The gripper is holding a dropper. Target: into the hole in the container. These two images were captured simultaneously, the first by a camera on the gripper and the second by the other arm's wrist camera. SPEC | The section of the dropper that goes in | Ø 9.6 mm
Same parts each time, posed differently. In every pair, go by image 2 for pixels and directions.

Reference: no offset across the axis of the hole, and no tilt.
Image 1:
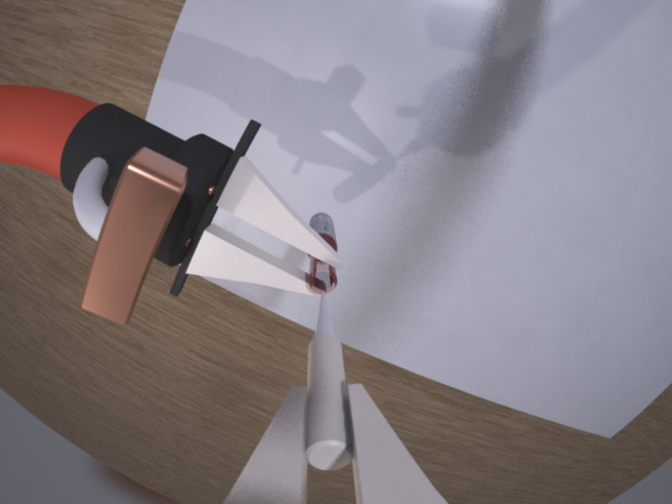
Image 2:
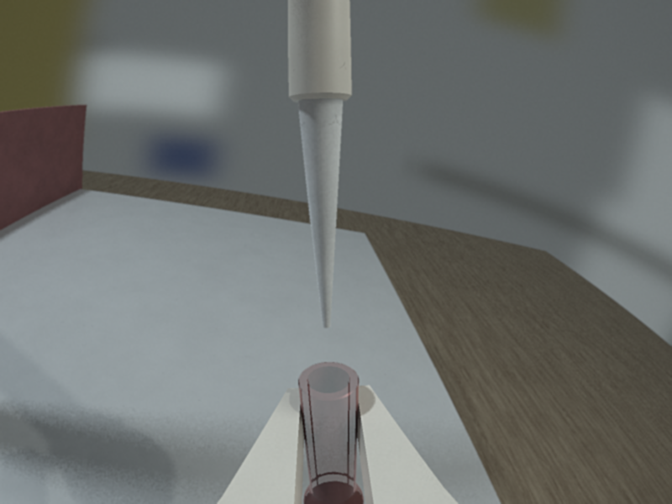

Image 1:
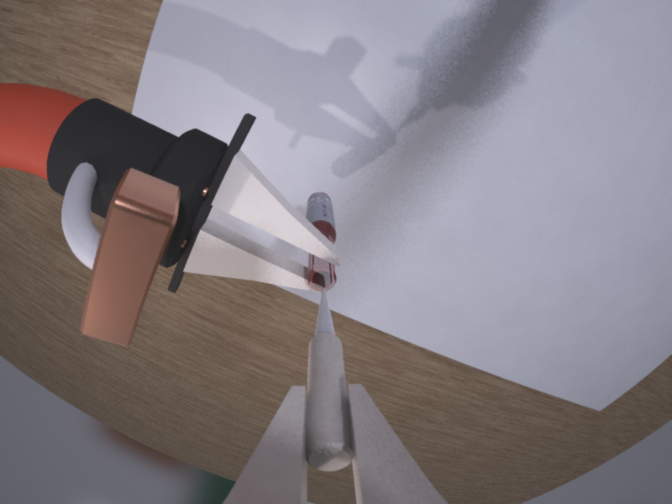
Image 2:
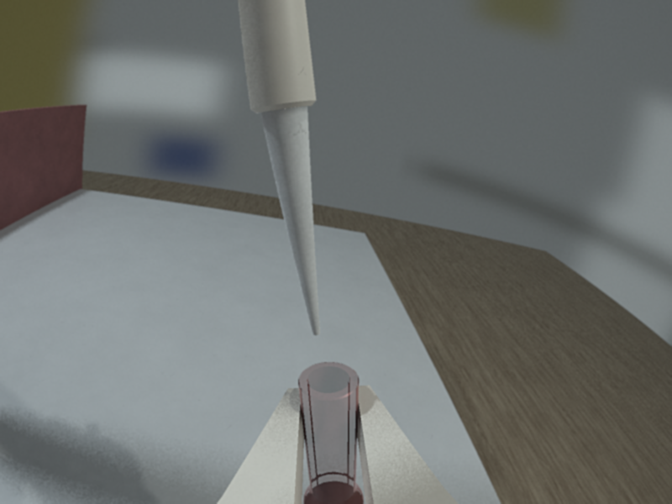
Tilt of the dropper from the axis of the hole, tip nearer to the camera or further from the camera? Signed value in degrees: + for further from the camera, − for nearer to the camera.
3.6
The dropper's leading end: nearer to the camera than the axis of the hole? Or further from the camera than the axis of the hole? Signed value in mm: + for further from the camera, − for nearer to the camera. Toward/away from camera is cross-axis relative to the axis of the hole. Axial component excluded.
-1

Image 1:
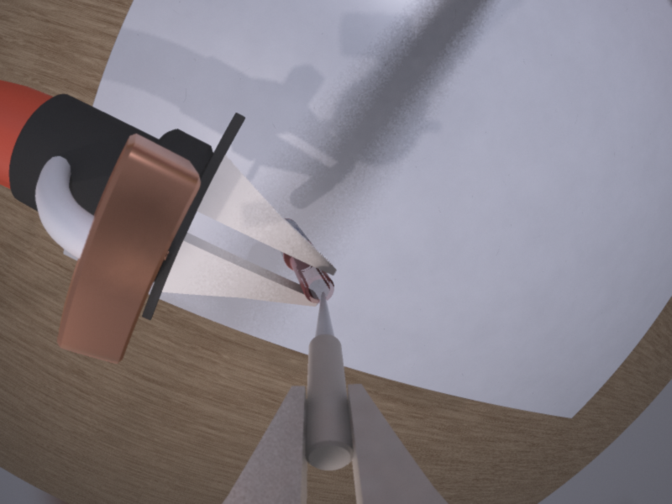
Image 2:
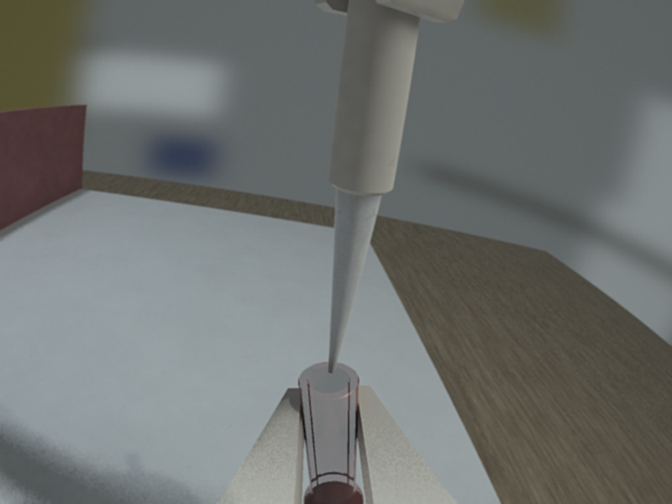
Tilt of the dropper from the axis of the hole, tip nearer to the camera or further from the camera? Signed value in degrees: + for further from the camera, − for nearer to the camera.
9.7
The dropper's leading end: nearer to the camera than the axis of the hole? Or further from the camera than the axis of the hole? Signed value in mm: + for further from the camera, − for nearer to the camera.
3

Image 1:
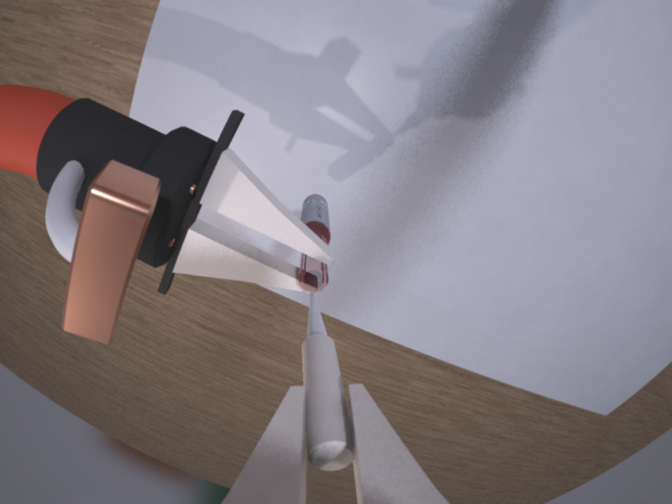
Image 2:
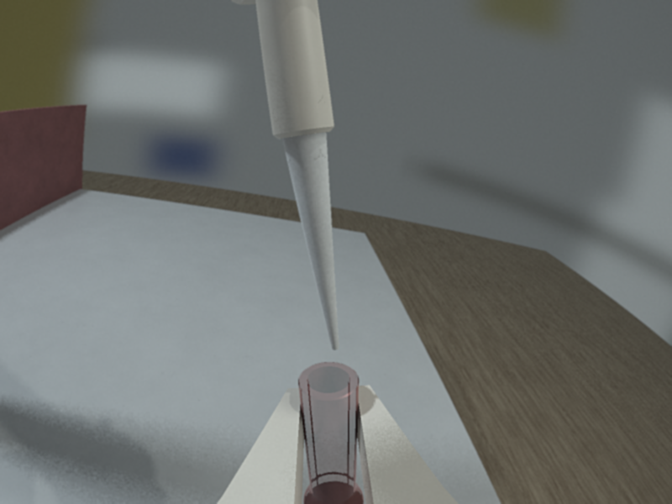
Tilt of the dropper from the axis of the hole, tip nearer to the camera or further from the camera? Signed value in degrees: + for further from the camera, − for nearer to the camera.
-0.3
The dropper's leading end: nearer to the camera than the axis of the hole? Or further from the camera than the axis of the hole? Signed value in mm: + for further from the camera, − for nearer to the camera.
0

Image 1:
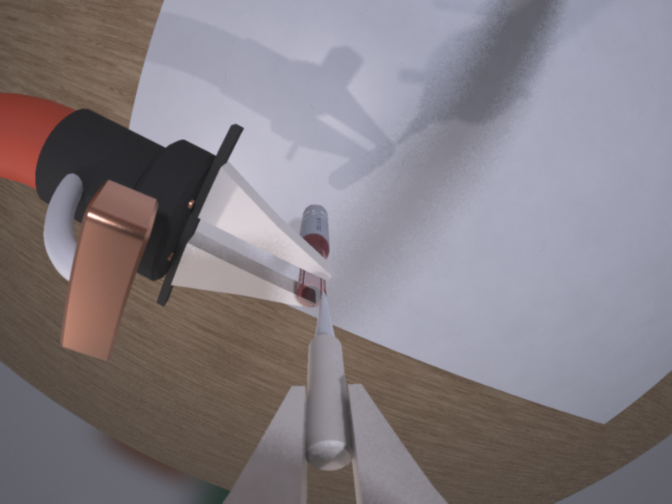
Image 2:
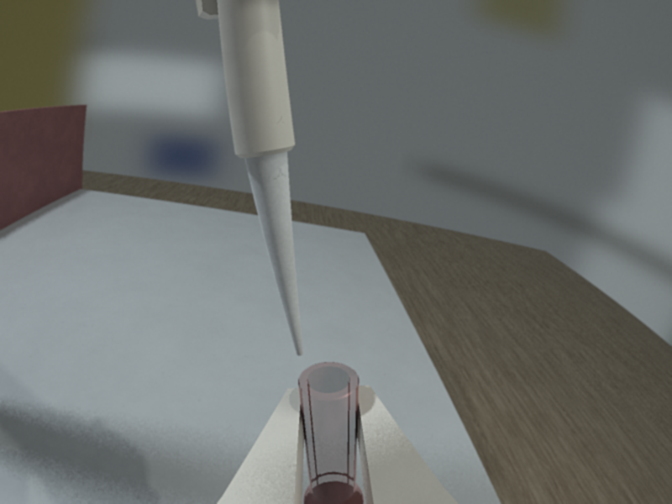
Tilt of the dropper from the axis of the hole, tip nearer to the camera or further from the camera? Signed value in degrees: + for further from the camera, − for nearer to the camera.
2.3
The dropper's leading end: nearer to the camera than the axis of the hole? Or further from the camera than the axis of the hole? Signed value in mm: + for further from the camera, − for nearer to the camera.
4

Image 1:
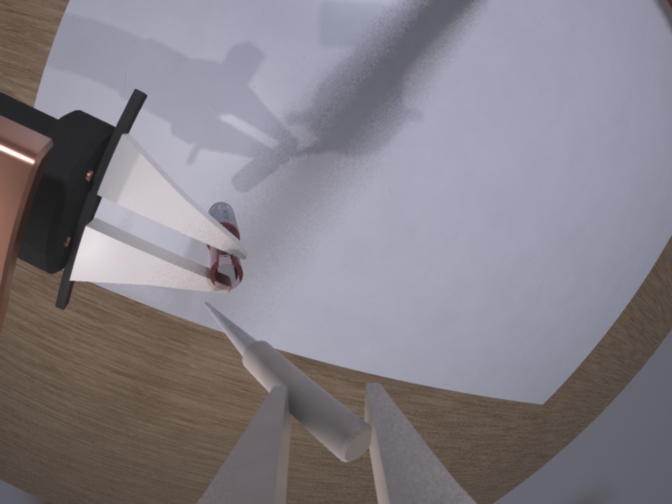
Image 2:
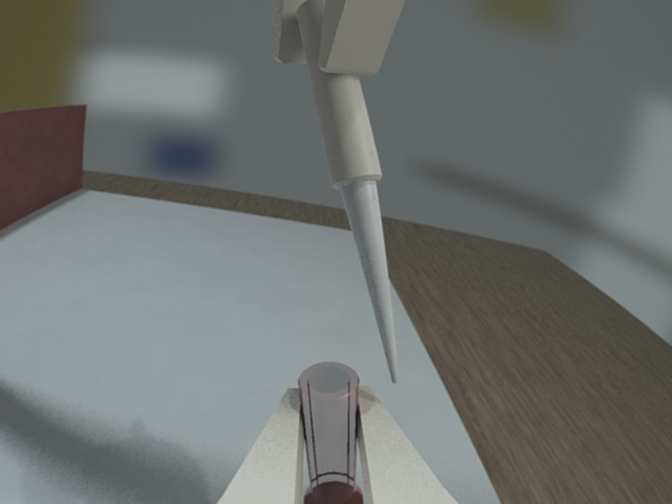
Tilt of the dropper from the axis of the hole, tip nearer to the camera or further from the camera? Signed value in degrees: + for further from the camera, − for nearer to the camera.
-18.0
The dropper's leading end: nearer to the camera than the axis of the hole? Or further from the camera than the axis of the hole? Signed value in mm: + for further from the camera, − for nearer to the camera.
-1
